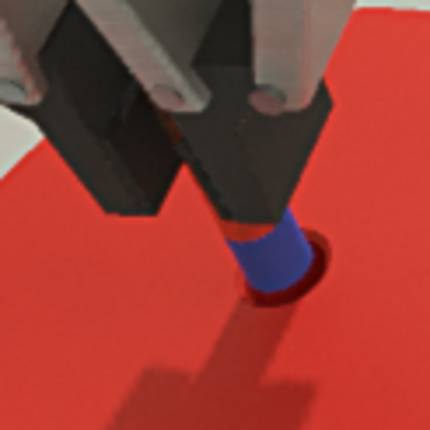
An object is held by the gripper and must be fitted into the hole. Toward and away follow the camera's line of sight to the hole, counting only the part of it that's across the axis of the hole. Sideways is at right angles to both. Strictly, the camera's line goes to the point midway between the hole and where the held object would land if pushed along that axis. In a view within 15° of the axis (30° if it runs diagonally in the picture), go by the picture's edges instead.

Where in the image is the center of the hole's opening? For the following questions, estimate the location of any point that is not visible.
(282, 267)
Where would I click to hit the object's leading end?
(279, 265)
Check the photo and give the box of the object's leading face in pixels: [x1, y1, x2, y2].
[247, 239, 311, 292]
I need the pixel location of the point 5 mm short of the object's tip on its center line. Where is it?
(268, 243)
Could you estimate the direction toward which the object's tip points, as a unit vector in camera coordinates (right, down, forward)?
[0.27, 0.75, 0.60]
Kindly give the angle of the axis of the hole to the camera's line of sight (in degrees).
47°
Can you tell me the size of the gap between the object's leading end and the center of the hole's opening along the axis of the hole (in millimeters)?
1.7 mm
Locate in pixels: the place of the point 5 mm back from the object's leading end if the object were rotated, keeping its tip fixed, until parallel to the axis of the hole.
(268, 243)
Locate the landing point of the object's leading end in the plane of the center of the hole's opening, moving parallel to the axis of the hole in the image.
(283, 272)
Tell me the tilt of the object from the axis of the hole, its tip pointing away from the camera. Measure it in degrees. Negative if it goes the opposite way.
0
